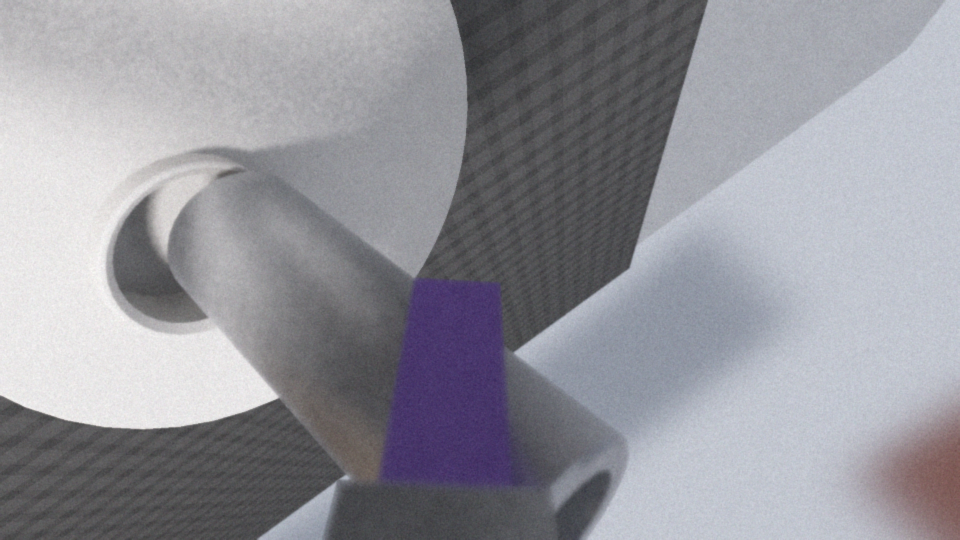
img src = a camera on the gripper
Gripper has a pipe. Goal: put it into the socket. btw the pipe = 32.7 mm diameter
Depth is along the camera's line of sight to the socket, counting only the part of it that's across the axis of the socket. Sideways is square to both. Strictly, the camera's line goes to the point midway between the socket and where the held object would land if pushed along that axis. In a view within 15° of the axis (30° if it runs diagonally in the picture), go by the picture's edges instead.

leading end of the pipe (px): [242, 238]
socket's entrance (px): [205, 254]
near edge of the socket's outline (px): [140, 208]
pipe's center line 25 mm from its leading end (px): [300, 292]
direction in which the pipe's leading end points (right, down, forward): [-0.70, -0.47, 0.54]
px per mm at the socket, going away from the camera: 4.0
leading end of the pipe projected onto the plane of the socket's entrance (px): [238, 236]
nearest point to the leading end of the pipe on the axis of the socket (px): [208, 257]
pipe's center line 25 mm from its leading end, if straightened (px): [304, 282]
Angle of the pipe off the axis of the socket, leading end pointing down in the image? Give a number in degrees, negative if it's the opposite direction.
-4.8
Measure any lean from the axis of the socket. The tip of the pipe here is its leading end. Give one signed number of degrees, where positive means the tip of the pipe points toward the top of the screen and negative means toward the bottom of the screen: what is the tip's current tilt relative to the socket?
4.8
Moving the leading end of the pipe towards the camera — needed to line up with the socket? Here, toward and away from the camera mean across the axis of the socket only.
yes
